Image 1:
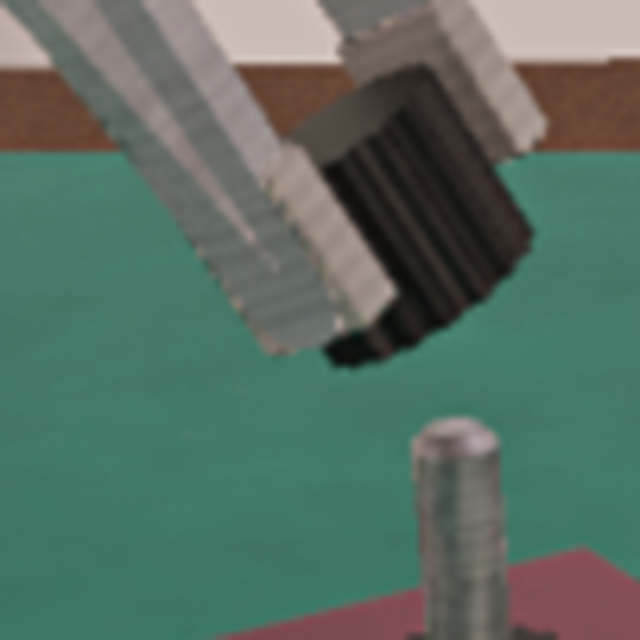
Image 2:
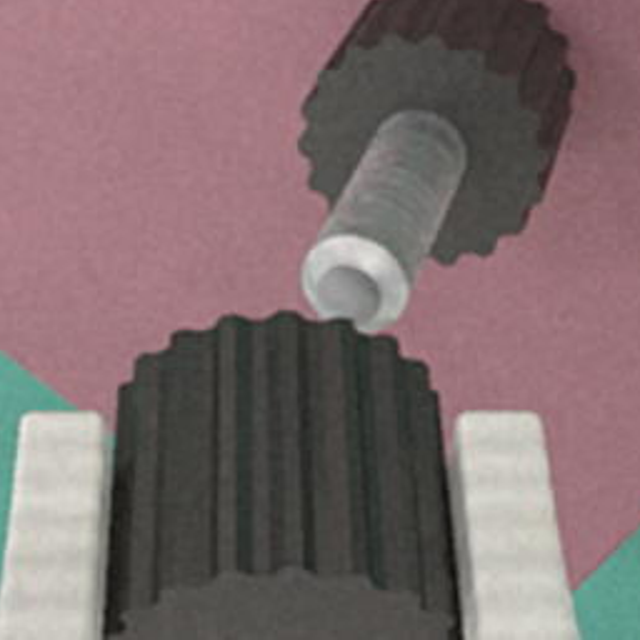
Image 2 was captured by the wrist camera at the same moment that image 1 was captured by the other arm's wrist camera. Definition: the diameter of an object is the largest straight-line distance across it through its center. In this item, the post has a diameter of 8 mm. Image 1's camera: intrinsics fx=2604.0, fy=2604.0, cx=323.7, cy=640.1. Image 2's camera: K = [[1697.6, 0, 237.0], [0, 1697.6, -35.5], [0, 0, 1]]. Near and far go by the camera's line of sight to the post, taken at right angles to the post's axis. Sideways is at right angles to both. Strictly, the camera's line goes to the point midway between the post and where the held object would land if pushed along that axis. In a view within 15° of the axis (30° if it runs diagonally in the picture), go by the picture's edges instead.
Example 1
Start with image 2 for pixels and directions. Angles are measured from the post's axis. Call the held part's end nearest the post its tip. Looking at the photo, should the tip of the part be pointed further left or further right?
It should be pointed further right.
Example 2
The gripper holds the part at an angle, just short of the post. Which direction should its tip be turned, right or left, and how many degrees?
Right, 24 degrees
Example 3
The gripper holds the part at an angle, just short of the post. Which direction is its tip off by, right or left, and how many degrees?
Left, 24 degrees
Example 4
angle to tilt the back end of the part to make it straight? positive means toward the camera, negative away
+15°
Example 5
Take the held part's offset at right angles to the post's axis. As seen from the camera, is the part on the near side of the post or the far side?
far
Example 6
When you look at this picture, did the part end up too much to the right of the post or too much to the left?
left
